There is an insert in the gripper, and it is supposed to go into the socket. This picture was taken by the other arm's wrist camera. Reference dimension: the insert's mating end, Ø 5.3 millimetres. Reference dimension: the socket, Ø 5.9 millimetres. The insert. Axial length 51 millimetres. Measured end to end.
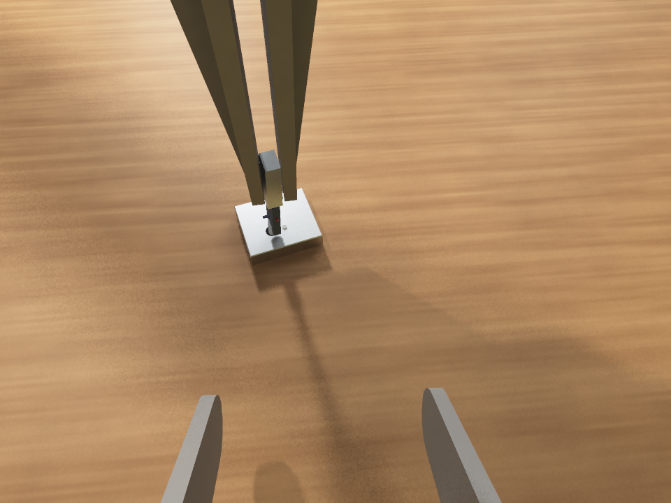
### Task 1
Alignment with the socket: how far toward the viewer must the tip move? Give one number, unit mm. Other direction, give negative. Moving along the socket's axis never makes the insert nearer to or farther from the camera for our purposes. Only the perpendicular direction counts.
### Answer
-1.5
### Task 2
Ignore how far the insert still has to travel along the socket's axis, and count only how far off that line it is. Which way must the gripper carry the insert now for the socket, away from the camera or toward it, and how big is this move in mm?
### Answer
Away from the camera, 1.5 mm.
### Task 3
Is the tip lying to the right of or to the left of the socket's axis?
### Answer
Right
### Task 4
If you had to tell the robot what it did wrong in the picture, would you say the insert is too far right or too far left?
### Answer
I'd say it's too far right.
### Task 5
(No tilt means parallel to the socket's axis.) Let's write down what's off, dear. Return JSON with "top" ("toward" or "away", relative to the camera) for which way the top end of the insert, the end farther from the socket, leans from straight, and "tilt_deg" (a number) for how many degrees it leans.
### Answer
{"top": "toward", "tilt_deg": 6}
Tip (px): (274, 230)
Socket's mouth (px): (272, 230)
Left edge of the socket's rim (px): (265, 231)
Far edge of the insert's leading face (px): (273, 225)
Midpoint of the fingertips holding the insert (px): (272, 188)
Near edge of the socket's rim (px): (273, 235)
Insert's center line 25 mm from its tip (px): (272, 200)
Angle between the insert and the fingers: 2°
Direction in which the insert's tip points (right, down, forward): [-0.07, 0.45, 0.89]
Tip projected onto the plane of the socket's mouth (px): (274, 233)
